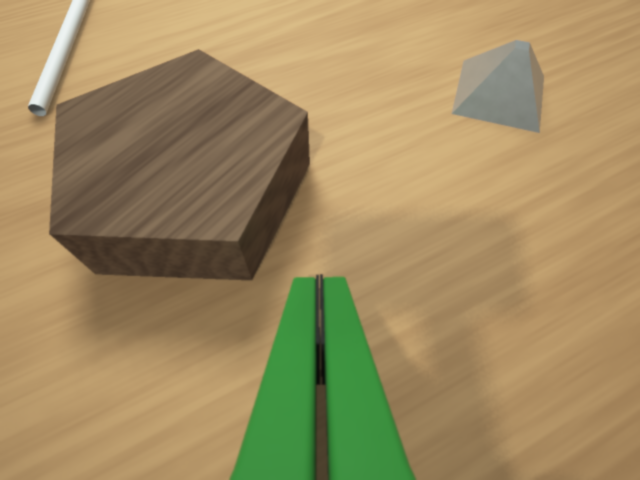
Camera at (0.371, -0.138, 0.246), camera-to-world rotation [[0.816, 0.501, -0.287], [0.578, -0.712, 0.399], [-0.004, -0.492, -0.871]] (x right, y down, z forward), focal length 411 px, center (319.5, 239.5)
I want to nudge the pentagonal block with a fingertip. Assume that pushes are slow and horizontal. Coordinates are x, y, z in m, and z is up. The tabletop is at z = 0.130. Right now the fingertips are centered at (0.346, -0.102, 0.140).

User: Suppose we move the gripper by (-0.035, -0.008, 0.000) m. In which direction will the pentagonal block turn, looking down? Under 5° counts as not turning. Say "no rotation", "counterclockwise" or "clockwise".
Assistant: clockwise

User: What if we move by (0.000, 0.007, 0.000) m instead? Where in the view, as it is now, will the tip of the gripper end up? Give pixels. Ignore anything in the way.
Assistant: (333, 274)

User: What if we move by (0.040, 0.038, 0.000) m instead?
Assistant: (511, 266)
